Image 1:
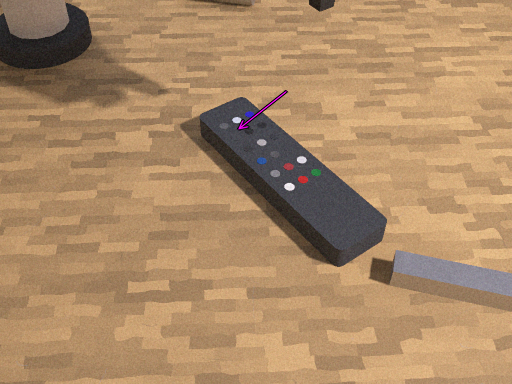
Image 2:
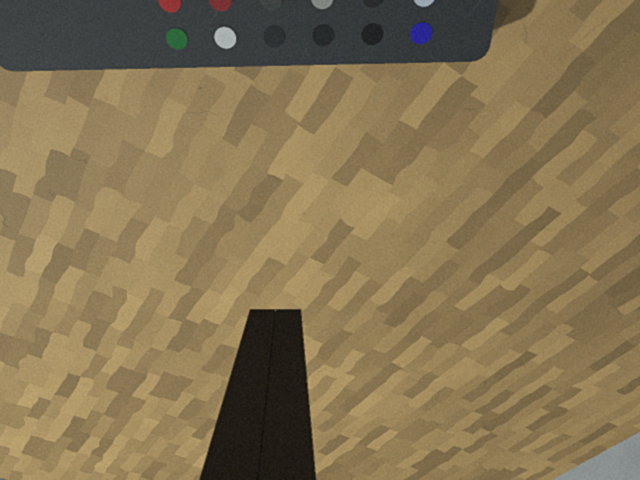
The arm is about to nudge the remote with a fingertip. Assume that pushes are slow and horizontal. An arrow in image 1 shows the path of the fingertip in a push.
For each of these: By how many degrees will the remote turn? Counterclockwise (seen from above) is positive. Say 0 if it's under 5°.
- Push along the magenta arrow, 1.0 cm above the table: 15
